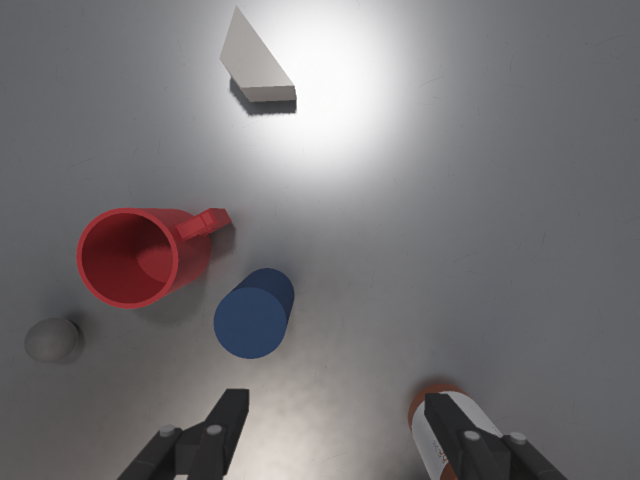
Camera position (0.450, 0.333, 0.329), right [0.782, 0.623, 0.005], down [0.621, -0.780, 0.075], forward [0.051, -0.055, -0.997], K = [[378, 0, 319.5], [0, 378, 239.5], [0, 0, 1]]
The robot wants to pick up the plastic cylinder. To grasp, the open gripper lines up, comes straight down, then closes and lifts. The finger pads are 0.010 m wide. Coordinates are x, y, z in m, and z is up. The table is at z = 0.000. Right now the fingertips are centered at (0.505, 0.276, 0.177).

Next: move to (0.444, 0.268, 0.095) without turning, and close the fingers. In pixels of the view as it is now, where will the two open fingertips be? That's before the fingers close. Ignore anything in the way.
(186, 285) and (303, 288)

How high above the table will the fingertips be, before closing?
0.095 m

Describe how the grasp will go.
The fingers miss it, and close on air.
